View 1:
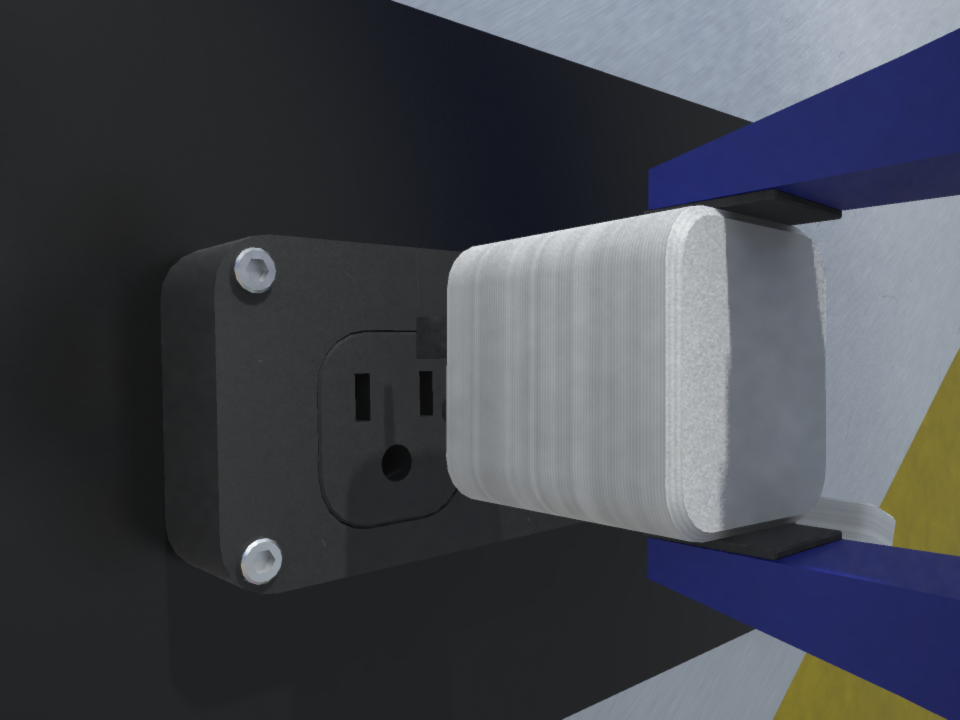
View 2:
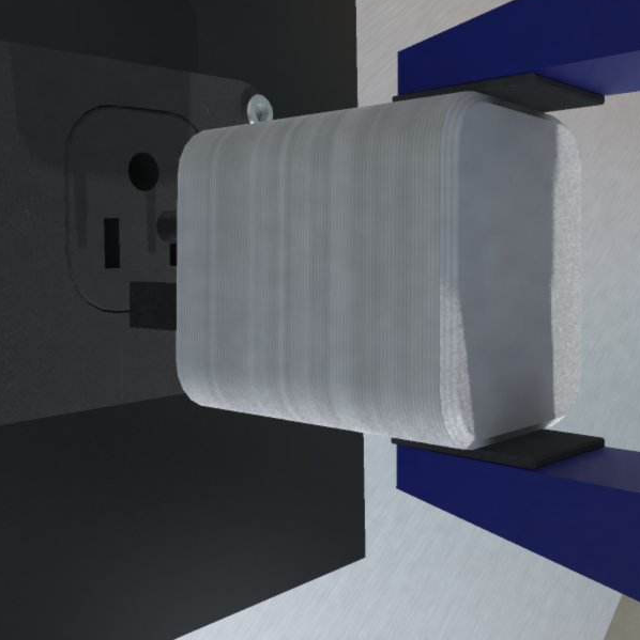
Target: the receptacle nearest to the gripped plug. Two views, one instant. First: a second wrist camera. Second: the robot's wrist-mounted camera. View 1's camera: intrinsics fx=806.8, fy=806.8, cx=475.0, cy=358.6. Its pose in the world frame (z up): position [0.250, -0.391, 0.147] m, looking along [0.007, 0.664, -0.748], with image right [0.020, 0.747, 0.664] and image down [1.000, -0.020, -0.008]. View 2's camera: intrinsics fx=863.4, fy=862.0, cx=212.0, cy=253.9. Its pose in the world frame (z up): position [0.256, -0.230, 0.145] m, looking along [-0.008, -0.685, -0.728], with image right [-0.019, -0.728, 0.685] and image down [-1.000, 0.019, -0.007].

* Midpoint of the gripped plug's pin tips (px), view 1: (451, 372)
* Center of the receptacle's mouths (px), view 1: (396, 426)
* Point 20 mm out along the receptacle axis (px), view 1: (478, 434)
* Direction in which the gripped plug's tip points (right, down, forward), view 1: [-0.64, 0.01, 0.77]
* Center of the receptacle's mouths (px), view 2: (144, 209)
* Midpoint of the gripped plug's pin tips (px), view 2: (166, 267)
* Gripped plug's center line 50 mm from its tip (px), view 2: (493, 270)
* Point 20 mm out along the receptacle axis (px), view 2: (235, 203)
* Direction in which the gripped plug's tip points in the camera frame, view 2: [-0.71, 0.00, 0.70]
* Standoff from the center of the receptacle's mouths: 9.6 mm
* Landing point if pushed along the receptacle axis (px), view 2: (125, 267)
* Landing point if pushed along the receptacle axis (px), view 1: (414, 372)

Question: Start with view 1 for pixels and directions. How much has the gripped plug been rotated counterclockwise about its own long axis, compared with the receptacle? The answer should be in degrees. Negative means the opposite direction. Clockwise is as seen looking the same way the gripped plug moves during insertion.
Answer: -2

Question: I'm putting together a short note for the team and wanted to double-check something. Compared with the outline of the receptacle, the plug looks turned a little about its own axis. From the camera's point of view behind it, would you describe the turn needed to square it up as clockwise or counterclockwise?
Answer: Counterclockwise

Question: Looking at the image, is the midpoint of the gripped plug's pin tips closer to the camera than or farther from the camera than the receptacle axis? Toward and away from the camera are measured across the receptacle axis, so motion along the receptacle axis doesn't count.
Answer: Farther

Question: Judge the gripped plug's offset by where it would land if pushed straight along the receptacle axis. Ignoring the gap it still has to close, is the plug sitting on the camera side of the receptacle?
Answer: No

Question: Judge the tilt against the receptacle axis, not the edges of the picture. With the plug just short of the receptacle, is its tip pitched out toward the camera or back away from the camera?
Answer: Back away from the camera

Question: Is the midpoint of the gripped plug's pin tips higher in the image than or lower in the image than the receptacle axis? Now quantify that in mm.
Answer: Higher, 9.1 mm

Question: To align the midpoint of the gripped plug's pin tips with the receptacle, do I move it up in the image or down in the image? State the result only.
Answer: Down
